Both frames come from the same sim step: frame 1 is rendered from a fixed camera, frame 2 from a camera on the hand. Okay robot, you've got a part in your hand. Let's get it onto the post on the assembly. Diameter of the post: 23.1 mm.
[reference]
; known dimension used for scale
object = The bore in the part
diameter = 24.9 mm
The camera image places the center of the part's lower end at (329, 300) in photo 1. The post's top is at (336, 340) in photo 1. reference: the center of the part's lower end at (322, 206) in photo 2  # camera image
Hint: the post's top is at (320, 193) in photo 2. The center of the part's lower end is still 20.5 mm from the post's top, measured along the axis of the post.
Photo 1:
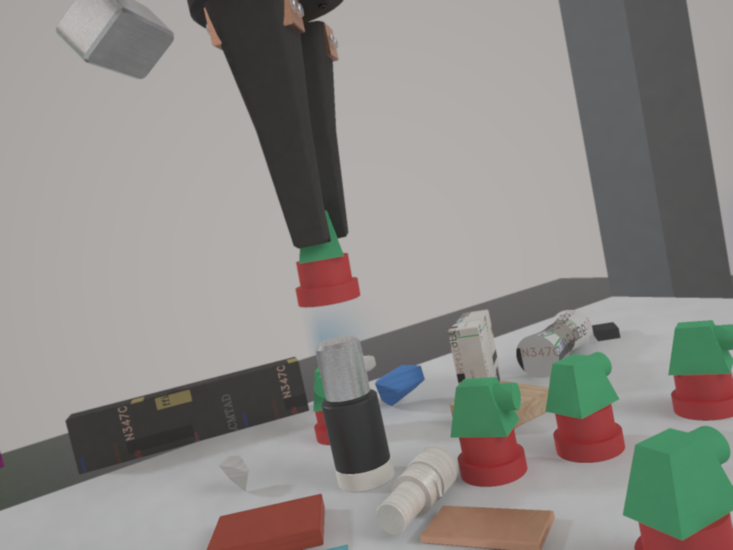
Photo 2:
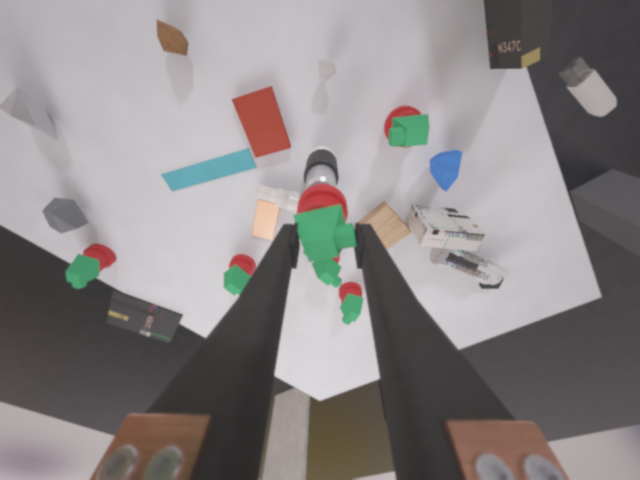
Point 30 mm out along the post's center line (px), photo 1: (323, 282)
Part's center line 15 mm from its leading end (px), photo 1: (324, 271)
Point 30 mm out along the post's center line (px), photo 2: (319, 213)
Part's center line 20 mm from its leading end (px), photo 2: (321, 223)
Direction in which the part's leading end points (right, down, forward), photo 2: [0.03, -0.60, 0.80]
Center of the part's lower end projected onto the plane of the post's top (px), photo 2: (322, 193)
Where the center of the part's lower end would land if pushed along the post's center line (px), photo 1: (338, 339)
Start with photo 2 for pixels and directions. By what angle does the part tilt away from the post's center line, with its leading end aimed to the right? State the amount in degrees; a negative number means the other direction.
1
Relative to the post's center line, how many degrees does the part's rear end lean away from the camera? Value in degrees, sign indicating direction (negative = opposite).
3
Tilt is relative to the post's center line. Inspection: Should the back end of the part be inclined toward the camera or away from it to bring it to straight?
The back end should be inclined 3° toward the camera.
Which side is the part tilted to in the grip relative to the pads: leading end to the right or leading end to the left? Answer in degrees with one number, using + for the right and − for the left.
1
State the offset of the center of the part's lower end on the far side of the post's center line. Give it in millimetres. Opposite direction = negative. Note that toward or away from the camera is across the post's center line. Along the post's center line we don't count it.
0
